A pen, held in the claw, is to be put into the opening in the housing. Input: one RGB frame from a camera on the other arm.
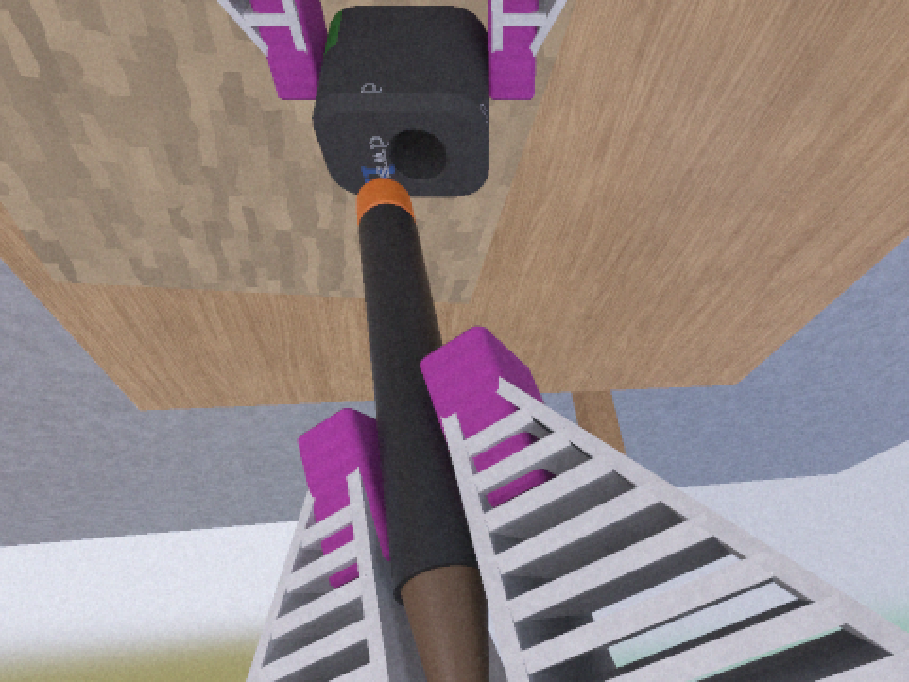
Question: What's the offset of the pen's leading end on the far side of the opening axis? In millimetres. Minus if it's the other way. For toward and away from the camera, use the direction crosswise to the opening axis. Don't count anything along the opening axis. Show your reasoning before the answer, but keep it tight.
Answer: Leading end at [383, 203], opening at [417, 158]
Gap along the axis ≈ 10.5 mm
Pushed straight in, it lands at [388, 160]
Its miss has a component of 7.8 px to the far side
Scale that way ≈ 4.65 px/mm
Offset = 7.8 / 4.65 = 1.7 mm
So: 1.7
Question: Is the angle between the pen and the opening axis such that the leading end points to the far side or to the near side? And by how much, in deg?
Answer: 18° to the far side
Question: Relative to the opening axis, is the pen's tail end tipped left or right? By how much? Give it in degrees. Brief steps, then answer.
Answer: Leading end at [383, 203]
50 mm back along its center line: [416, 409]
If it were straight, that would be at [354, 472]
The difference has a component of 54.2 px right
At about 7.87 px/mm, that's 54.2 / 7.87 = 6.9 mm
Its tail end leans asin(6.9 / 50) = 8° that way, so its leading end points left
So: 8° right
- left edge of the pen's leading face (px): [361, 200]
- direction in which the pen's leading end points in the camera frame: [-0.21, -0.76, 0.61]
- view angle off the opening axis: 40°
